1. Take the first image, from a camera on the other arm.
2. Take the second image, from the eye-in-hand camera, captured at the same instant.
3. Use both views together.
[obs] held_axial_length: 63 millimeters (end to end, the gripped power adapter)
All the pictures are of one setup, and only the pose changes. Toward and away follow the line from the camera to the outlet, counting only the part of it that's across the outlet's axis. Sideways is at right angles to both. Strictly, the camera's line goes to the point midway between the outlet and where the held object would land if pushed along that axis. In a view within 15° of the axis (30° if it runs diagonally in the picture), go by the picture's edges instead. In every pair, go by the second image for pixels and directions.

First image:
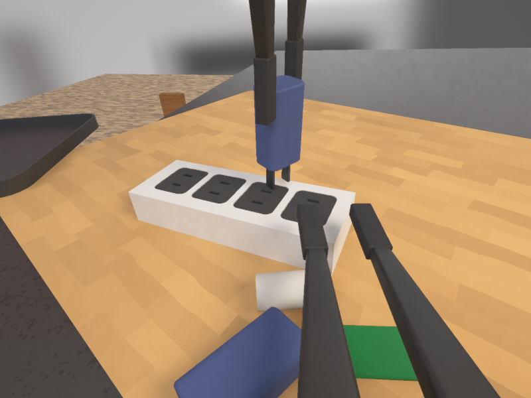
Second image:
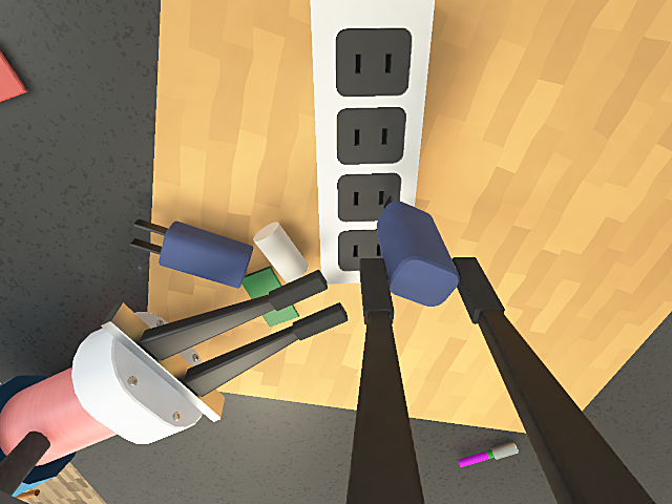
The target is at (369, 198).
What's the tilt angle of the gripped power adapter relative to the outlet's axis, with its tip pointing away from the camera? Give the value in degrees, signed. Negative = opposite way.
-2
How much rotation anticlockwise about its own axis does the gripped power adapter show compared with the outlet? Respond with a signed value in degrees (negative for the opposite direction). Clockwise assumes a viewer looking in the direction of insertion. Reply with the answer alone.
-25
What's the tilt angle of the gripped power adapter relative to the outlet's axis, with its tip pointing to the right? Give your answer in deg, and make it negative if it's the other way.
5
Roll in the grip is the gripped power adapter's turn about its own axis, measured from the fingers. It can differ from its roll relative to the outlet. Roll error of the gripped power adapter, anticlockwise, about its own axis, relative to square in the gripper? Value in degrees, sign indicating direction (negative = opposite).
-25
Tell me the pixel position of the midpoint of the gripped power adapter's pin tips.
(398, 206)

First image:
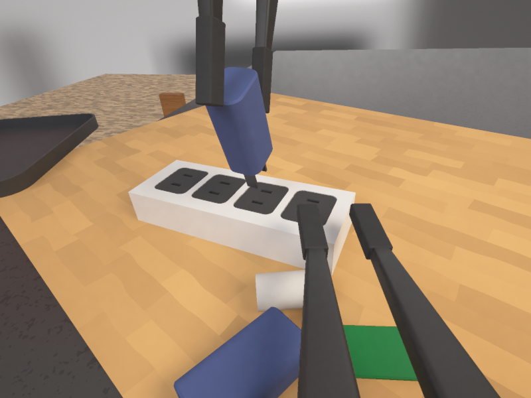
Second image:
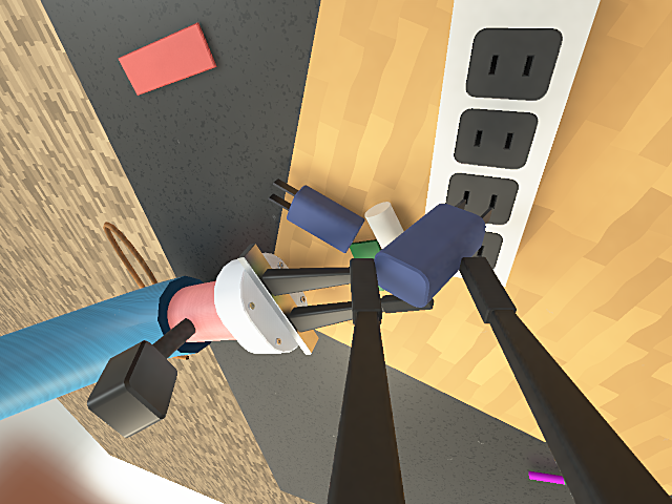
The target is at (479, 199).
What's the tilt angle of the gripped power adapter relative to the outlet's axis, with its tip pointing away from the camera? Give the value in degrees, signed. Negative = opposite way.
-1
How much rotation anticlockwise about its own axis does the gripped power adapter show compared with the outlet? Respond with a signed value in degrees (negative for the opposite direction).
0
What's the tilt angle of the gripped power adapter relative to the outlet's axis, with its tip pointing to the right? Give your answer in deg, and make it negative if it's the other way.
22
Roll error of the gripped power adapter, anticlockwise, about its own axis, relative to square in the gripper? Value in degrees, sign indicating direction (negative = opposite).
3
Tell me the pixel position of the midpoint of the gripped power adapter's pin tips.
(476, 209)
